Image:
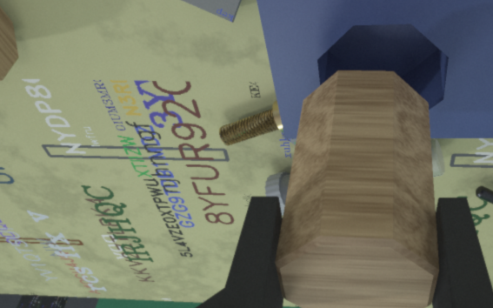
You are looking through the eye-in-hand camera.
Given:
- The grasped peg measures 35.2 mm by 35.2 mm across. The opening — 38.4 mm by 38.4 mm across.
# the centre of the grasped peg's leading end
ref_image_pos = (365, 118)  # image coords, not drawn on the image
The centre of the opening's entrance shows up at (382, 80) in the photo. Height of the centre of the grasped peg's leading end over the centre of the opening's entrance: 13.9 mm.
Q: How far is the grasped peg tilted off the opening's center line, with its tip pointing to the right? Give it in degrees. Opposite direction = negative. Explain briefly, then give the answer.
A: Tip at (365, 118)
50 mm back along its center line: (357, 260)
If it were straight, that would be at (358, 264)
The difference has a component of 1.1 px to the left
At about 4.28 px/mm, that's 1.1 / 4.28 = 0.3 mm
Its back end leans asin(0.3 / 50) = 0° that way
Answer: 0

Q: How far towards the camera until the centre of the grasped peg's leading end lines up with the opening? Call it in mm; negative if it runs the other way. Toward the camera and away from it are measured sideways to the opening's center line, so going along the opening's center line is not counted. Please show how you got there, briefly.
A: Tip at (365, 118), opening at (382, 80)
Gap along the axis ≈ 13.9 mm
Pushed straight in, it lands at (366, 87)
Its miss has a component of 7.5 px further from the camera
Scale that way ≈ 2.58 px/mm
Offset = 7.5 / 2.58 = 2.9 mm
Answer: 2.9

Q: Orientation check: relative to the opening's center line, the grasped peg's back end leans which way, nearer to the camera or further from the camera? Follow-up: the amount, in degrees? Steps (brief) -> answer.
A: If it were straight, the grasped peg would be seen about 43° from end-on
It's seen about 41° from end-on
Its back end leans 43 - 41 = 2° nearer to the camera, so its tip points further from the camera
Answer: Nearer, 2°

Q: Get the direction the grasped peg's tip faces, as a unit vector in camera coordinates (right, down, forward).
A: [0.08, -0.76, 0.64]

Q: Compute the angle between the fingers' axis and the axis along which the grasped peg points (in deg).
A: 2°

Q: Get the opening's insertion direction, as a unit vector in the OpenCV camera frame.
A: [0.07, -0.79, 0.61]
